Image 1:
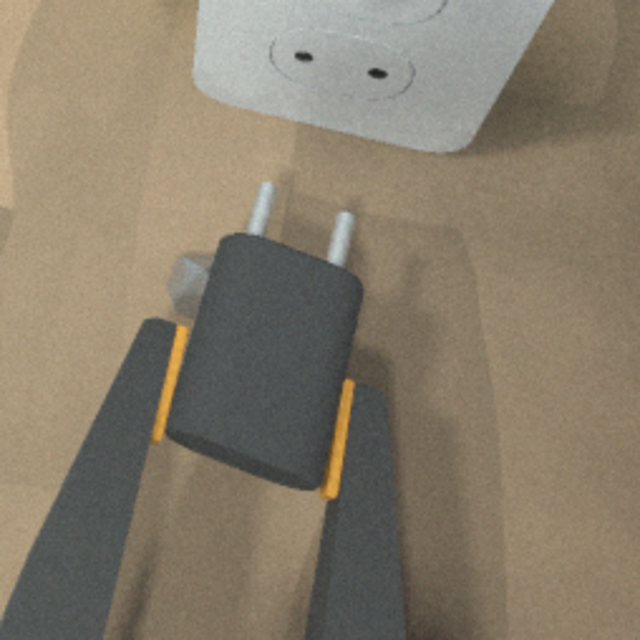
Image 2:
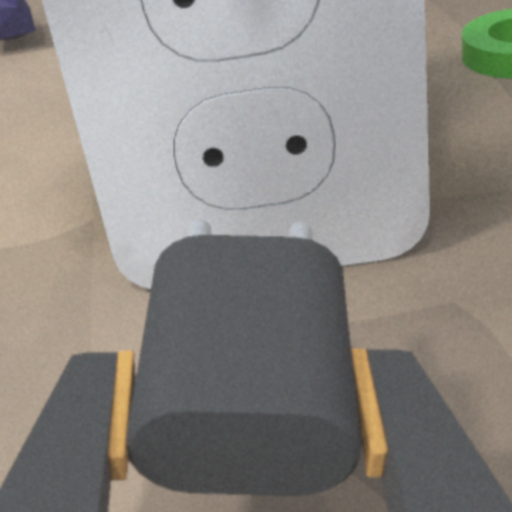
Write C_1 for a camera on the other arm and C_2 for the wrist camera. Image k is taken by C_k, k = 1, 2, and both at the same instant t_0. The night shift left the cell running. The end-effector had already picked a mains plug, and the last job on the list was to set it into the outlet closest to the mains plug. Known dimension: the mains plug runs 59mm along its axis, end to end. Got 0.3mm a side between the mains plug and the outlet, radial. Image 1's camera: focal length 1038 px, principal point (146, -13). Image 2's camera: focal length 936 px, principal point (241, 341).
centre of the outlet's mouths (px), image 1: (340, 65)
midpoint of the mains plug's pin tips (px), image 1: (308, 199)
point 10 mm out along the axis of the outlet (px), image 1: (334, 98)
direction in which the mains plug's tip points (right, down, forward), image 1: [0.32, -0.79, 0.53]
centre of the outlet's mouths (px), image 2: (254, 151)
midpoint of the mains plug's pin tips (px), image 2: (250, 228)
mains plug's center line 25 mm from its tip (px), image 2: (247, 309)
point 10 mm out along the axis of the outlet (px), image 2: (256, 172)
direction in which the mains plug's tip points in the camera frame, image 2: [0.02, -0.64, 0.77]
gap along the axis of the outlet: 41 mm
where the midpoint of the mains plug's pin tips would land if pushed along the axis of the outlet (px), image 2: (242, 132)
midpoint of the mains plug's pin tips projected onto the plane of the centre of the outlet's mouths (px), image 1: (335, 53)
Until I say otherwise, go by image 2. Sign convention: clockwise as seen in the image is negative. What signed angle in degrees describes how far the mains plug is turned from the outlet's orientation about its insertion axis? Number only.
-9
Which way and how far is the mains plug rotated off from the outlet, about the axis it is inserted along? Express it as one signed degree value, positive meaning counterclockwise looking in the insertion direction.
-9°
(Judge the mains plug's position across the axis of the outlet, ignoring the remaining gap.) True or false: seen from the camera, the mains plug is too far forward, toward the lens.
True
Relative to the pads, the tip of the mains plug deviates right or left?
right
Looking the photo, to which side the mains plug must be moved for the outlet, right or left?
Right
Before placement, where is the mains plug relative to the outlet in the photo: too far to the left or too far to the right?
It's too far to the left.
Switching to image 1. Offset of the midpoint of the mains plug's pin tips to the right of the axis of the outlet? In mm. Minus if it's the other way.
-2
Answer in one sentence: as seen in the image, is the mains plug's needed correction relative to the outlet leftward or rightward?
Its needed correction is rightward.
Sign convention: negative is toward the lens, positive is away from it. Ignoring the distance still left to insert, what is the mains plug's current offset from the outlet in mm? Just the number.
-5
